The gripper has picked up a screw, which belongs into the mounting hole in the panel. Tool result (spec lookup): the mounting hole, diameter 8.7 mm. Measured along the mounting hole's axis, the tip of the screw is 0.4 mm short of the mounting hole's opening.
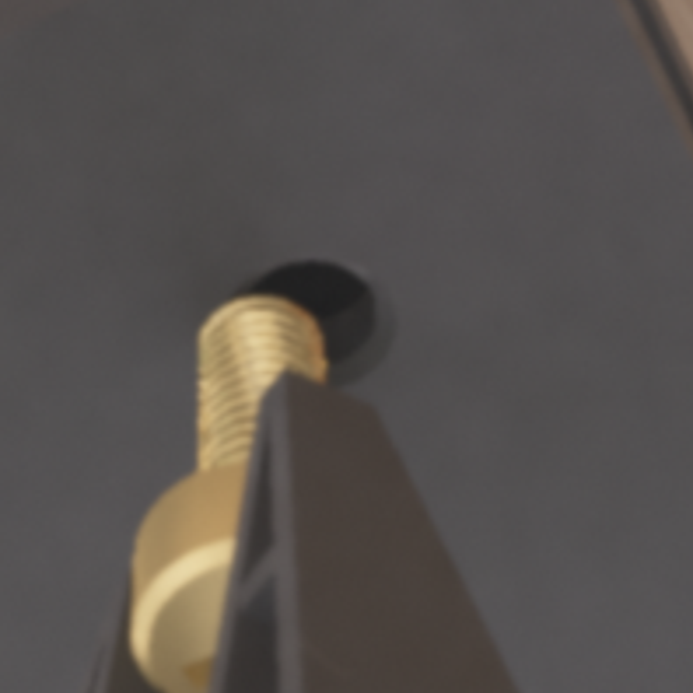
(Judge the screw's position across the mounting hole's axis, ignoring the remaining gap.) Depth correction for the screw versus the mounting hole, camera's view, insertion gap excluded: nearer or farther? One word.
nearer

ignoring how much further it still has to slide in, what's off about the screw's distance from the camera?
it's too far

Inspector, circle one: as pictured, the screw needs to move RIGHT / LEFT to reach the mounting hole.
Right

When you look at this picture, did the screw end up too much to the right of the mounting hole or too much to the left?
left

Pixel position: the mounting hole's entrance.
(310, 326)

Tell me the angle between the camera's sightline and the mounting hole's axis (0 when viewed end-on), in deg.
38 degrees

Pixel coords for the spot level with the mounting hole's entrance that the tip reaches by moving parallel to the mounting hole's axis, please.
(260, 340)
